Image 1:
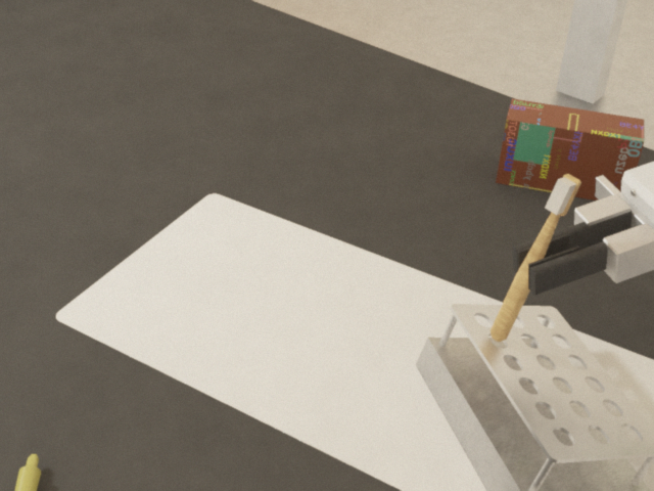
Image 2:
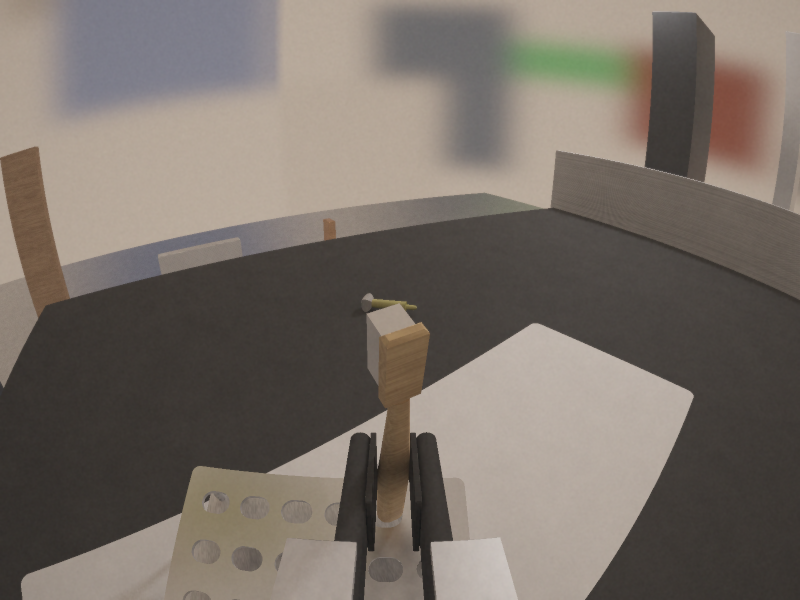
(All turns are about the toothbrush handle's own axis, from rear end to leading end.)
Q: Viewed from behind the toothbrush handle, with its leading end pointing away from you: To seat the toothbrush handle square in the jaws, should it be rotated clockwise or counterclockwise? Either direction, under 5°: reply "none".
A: clockwise

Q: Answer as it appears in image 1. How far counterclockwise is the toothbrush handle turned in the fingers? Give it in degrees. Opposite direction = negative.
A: +27

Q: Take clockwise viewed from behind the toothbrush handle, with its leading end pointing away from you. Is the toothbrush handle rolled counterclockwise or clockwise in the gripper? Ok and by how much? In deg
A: 27° counterclockwise
